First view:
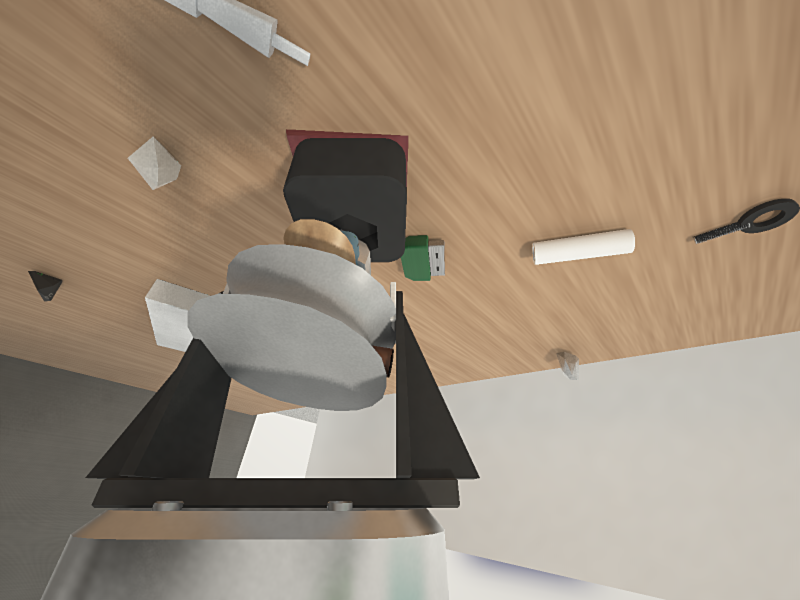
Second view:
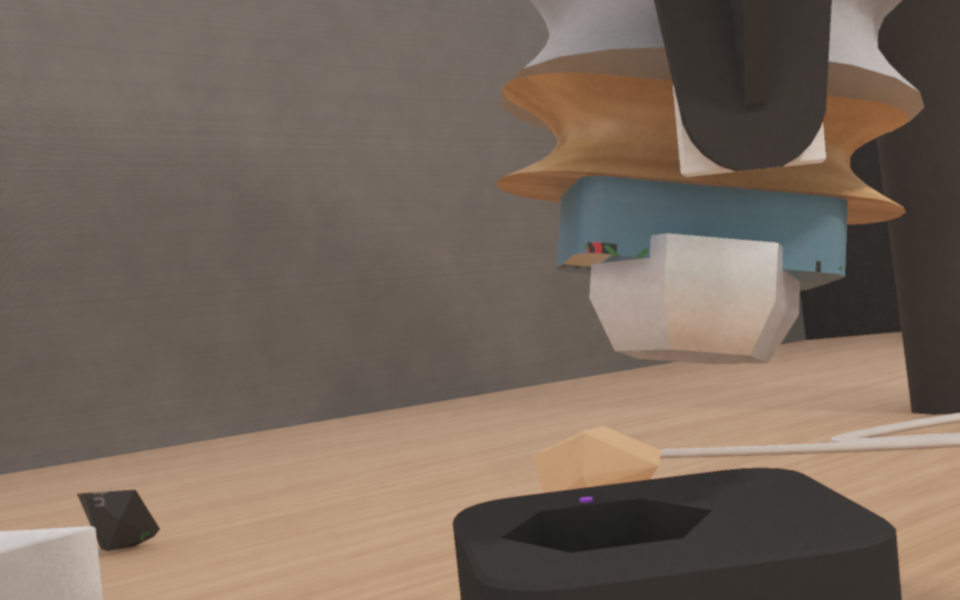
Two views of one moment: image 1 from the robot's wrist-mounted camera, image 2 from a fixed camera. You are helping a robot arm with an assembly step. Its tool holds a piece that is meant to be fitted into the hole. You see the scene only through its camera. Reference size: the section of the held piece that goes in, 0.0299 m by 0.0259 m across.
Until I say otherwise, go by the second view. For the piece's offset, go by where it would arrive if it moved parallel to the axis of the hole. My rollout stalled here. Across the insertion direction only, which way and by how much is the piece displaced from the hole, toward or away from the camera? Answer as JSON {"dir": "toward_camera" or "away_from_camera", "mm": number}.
{"dir": "away_from_camera", "mm": 2.5}
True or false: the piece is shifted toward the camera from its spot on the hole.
False
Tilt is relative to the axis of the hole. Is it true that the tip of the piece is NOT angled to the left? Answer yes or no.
no
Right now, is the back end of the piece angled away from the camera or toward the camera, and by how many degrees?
Away from the camera, 12 degrees
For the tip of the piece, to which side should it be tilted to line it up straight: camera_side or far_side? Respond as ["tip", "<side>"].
["tip", "far_side"]
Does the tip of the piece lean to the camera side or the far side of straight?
It leans to the camera side, by 12°.
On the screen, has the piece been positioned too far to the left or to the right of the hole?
It has been positioned too far to the right.
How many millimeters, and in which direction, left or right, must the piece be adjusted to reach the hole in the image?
13.9 mm, left
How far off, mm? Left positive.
-13.9 mm
